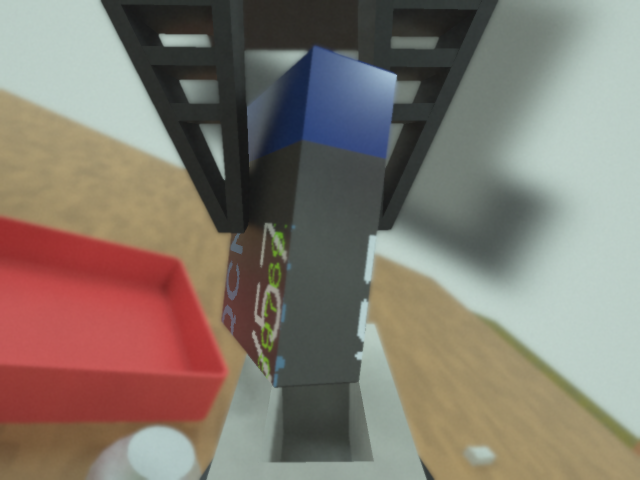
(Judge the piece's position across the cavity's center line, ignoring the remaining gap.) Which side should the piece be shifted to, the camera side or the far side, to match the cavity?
The far side, 1.3 mm.
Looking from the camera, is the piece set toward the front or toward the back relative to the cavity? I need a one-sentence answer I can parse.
It is set toward the front.
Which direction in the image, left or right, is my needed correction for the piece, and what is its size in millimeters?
Right, 6.4 mm
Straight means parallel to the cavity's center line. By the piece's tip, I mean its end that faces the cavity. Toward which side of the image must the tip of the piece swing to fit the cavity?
Right
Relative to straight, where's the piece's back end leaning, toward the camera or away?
It's leaning away from the camera.
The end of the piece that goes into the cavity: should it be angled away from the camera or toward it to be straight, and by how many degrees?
Away from the camera, 12°
